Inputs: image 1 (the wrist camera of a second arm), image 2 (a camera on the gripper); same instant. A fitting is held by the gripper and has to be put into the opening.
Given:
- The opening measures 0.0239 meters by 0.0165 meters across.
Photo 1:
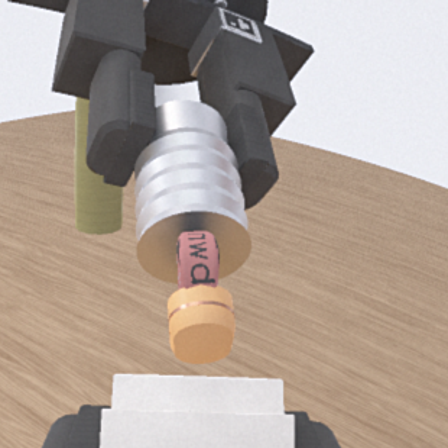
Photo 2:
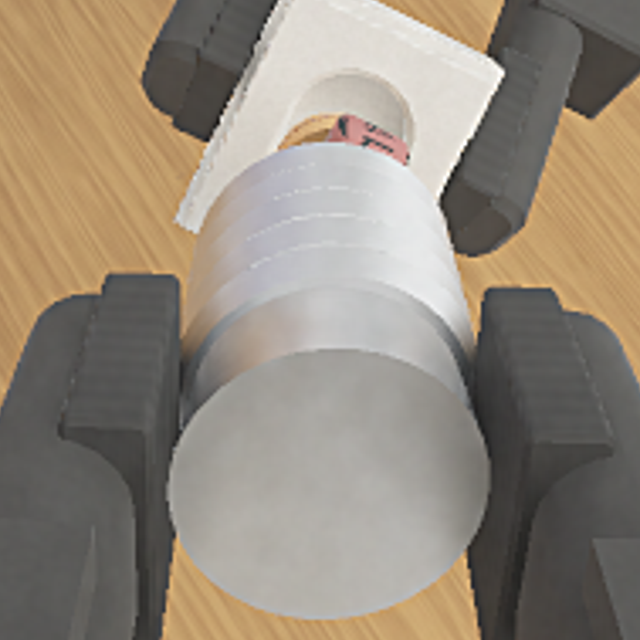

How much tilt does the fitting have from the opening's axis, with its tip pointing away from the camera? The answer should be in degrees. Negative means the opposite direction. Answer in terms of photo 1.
-6
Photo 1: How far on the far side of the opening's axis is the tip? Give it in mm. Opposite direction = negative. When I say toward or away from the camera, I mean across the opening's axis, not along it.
2.0
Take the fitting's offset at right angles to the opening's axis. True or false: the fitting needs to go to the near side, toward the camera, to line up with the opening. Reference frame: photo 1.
True
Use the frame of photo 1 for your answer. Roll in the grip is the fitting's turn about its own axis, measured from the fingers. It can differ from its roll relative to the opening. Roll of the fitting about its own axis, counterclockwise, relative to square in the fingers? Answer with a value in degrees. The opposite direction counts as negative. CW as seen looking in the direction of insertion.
-25
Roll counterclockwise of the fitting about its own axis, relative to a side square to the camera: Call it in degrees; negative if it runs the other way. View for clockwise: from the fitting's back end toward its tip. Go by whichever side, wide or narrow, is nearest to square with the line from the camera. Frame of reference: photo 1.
4
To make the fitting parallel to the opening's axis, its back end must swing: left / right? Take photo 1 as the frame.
right
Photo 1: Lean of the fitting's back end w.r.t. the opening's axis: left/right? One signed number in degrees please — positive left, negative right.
5
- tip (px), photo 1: [202, 344]
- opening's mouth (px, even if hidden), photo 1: [193, 402]
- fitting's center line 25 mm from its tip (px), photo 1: [194, 255]
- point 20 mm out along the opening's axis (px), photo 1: [195, 316]
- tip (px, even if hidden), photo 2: [318, 184]
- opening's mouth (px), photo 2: [337, 156]
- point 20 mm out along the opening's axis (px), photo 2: [337, 188]
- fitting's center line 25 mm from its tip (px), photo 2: [321, 264]
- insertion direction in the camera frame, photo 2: [0.04, -0.29, 0.96]
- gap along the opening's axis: 14.0 mm
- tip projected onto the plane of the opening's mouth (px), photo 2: [319, 162]
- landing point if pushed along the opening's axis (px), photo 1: [202, 405]
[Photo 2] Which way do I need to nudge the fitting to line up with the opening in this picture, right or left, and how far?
Right, 2.5 mm
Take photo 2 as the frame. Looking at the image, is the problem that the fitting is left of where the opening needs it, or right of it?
It's left of it.
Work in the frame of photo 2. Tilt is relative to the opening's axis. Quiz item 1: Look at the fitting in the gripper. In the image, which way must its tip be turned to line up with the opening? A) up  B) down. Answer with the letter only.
B
